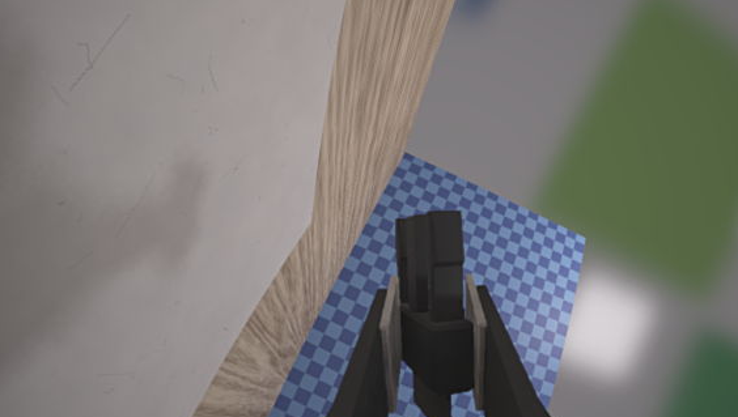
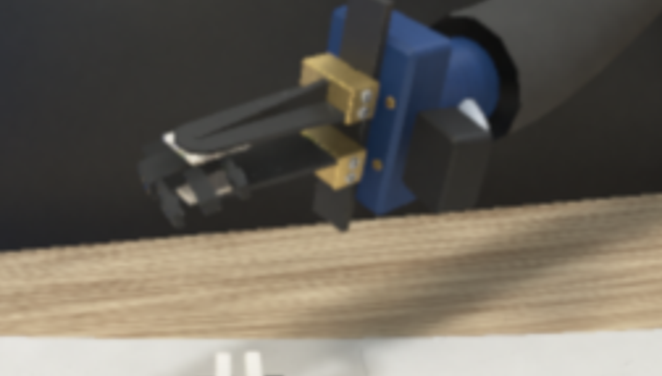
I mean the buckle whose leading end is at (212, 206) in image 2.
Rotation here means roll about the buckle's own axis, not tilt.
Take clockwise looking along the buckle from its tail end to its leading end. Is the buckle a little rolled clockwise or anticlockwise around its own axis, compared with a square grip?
clockwise
